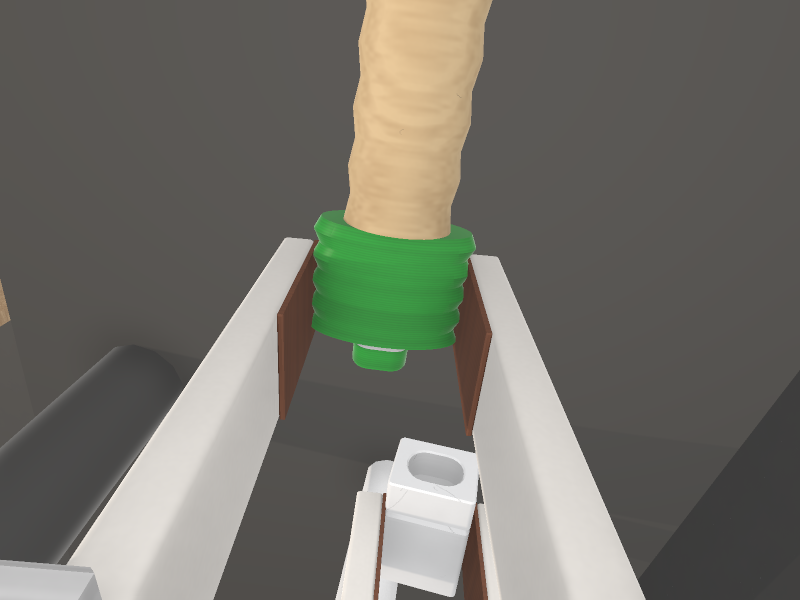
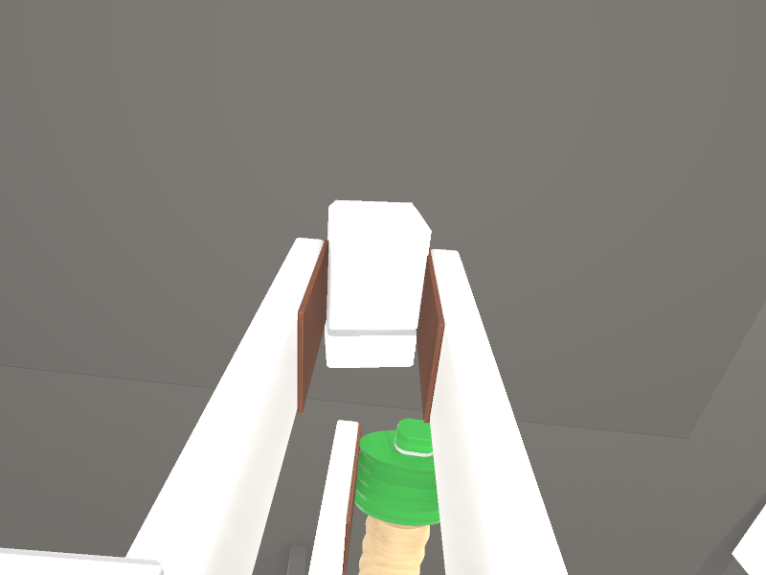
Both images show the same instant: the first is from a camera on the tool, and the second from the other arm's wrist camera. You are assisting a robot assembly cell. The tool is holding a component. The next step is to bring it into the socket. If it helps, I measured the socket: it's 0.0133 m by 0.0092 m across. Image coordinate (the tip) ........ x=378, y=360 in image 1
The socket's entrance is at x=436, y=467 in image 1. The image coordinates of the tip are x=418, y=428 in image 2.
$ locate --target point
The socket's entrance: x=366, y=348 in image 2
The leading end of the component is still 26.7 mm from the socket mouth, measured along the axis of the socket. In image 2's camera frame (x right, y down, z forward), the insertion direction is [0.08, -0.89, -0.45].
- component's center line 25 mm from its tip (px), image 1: x=393, y=254
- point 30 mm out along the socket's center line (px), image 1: x=454, y=362
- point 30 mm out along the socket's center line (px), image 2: x=359, y=439
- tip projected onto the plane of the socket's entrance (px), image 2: x=430, y=347
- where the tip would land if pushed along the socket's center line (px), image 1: x=370, y=452
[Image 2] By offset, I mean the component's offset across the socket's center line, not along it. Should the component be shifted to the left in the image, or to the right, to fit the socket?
It should be shifted to the left.
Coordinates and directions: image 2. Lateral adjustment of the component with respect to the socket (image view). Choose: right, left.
Left
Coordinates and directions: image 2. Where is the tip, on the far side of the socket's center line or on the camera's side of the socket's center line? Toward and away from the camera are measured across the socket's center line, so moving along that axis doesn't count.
far side
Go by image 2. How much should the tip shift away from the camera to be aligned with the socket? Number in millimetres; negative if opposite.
-3.9
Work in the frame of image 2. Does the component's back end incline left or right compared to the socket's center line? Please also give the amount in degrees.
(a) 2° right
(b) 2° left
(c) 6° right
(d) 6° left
b
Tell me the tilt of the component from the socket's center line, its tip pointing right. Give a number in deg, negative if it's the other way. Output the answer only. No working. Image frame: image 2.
2
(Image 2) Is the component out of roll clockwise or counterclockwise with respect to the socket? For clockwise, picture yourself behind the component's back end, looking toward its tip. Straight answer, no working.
counterclockwise
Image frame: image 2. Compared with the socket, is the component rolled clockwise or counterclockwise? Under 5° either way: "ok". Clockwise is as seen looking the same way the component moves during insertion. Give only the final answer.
counterclockwise
